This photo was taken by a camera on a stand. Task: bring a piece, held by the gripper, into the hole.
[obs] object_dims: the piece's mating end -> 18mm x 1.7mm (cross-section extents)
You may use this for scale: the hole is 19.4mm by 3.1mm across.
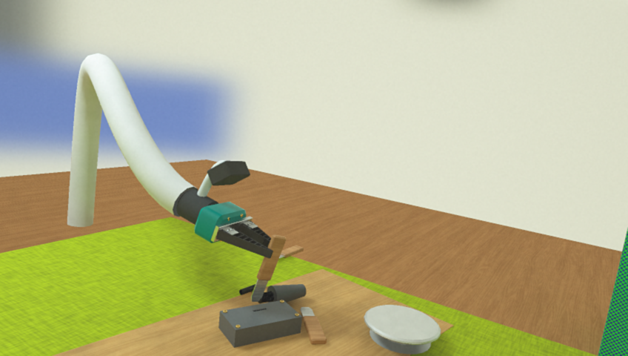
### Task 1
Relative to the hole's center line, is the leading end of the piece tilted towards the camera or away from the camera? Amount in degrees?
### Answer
2° towards
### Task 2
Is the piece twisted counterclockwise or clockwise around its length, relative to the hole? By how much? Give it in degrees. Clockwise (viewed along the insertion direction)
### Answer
Unclear from this view: somewhere between 12° clockwise and 25° counterclockwise. A closer look or another angle would help.
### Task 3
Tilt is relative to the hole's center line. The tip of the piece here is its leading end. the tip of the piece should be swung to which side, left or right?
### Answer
right
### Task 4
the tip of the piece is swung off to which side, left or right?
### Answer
left
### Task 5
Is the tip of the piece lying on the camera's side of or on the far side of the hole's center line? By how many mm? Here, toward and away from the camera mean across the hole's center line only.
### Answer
Can't tell exactly from this view: probably between 3 mm to the camera's side and 10 mm to the far side. I'd look again from closer, or from another side.
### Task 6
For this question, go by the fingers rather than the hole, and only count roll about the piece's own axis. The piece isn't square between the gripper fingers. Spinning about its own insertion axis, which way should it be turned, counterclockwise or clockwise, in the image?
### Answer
counterclockwise
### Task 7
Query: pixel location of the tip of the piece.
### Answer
(254, 301)
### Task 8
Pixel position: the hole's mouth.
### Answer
(259, 309)
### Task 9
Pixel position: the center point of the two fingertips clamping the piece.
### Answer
(275, 252)
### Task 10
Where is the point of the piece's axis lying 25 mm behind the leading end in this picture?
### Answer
(260, 285)
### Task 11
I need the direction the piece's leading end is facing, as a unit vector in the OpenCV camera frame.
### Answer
[-0.36, 0.93, 0.10]
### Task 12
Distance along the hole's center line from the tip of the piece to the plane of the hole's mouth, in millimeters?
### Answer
9 mm
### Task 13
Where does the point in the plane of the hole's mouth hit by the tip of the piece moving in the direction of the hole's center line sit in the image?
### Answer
(254, 307)
